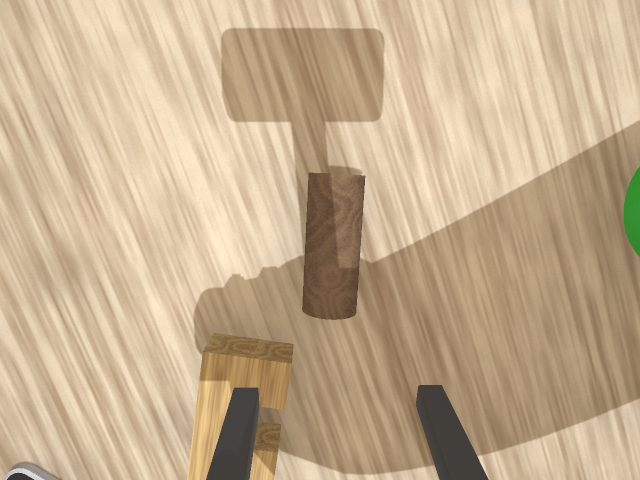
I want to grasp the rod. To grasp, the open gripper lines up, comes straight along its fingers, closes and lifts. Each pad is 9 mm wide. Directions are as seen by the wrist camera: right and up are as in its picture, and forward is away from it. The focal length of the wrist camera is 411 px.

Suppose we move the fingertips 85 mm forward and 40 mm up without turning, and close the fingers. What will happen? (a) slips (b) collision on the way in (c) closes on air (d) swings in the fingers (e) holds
c
